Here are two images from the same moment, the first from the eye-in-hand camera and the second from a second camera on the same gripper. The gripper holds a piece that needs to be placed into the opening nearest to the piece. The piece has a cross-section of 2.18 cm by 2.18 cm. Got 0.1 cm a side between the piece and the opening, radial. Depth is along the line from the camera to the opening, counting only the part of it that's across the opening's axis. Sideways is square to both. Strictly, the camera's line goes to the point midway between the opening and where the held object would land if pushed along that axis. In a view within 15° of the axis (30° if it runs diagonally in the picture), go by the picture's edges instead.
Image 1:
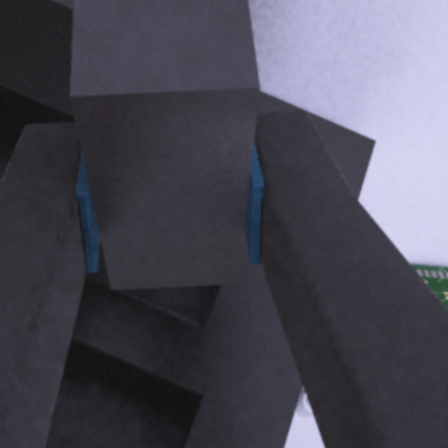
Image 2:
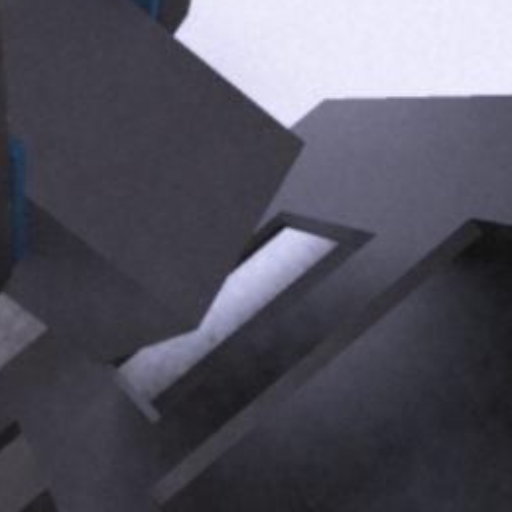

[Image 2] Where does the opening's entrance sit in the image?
(224, 304)

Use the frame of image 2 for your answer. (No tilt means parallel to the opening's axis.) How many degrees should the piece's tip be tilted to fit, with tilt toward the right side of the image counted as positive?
-13°

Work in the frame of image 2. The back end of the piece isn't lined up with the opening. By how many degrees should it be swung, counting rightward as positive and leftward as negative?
+13°

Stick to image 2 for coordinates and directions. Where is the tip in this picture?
(196, 258)

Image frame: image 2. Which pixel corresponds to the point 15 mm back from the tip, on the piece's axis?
(76, 163)

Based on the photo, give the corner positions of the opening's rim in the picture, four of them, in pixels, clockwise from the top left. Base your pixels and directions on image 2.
(107, 358), (277, 216), (365, 239), (159, 413)

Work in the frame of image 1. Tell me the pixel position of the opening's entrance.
(164, 240)

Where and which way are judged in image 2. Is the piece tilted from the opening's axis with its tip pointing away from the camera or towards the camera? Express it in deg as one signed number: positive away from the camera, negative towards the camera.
+1

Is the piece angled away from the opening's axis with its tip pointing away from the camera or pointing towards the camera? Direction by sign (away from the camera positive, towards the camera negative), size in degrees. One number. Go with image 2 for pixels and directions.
+1

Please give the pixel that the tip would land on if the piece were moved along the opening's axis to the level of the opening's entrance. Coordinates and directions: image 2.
(230, 301)

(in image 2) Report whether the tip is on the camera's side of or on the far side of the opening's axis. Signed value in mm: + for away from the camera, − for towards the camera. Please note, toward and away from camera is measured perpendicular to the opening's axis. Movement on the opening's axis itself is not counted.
-0.3

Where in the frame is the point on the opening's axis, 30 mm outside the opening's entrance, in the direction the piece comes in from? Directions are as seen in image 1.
(198, 162)

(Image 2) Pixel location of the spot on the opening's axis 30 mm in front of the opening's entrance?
(33, 63)

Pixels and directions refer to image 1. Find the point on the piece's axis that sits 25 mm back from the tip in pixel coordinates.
(168, 150)

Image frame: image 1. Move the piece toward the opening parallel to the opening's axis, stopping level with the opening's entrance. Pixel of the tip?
(166, 243)

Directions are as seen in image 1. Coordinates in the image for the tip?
(172, 232)

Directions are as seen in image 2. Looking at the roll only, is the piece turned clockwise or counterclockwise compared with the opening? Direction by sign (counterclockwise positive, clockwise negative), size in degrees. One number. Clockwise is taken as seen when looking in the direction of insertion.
+23

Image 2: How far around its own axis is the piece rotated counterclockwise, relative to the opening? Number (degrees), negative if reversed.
+23

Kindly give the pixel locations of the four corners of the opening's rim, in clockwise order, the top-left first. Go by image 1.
(130, 164), (243, 214), (201, 322), (79, 269)

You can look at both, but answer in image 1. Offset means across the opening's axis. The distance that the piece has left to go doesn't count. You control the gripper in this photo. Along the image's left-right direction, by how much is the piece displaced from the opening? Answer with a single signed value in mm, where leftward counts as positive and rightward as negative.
-0.6 mm

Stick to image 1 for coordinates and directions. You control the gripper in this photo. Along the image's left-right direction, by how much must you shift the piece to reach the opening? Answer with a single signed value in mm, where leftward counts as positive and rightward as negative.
+0.6 mm
